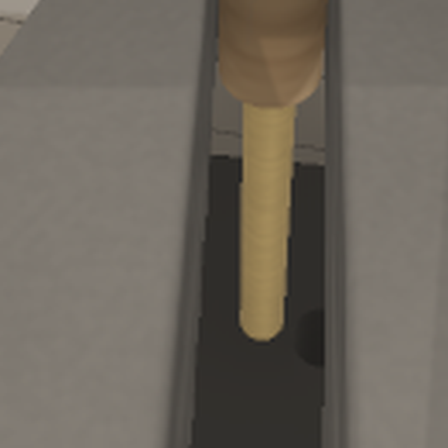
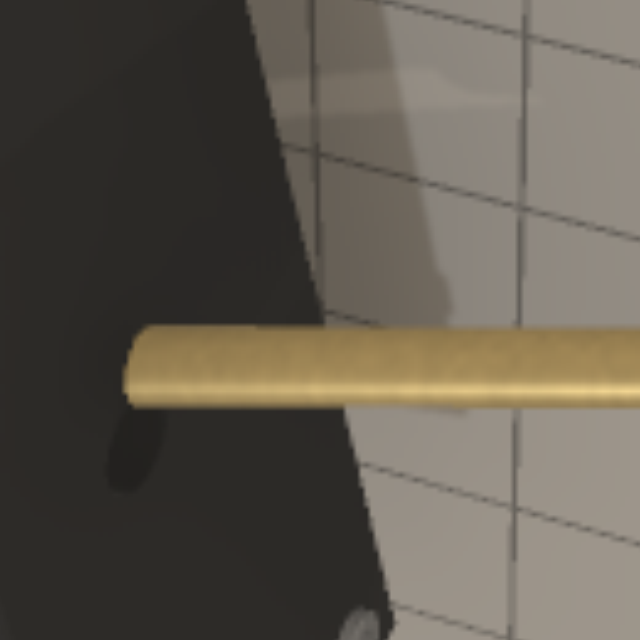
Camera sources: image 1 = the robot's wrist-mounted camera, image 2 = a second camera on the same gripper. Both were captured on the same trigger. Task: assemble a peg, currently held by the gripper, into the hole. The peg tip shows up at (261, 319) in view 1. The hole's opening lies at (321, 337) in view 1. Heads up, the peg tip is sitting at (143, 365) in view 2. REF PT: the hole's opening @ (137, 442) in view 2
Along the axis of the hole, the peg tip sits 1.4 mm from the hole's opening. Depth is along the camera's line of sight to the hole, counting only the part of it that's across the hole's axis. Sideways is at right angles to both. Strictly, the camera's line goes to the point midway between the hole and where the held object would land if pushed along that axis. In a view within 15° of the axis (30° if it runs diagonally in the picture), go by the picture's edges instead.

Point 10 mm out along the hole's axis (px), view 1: (326, 298)
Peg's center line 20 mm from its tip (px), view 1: (265, 202)
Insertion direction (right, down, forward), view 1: [-0.01, 0.60, 0.80]
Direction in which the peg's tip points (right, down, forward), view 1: [-0.02, 0.71, 0.70]
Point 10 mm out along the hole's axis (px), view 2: (286, 467)
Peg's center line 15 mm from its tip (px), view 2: (389, 366)
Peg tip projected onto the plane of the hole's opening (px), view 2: (122, 362)
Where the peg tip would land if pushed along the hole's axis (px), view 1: (261, 325)
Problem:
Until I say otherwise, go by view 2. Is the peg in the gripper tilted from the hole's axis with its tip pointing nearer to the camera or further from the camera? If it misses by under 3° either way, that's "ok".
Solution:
Nearer
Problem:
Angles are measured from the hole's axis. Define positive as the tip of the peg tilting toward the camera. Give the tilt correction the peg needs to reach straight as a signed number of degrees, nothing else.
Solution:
-5
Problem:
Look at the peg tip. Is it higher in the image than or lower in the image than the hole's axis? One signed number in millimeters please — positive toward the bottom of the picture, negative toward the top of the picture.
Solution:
-4.0
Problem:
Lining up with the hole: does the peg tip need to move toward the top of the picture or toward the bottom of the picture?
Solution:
Down
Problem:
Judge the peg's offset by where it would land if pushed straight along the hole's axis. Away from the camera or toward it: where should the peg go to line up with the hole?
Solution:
Away from it
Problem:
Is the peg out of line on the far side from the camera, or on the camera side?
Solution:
On the camera side, 4.4 mm.
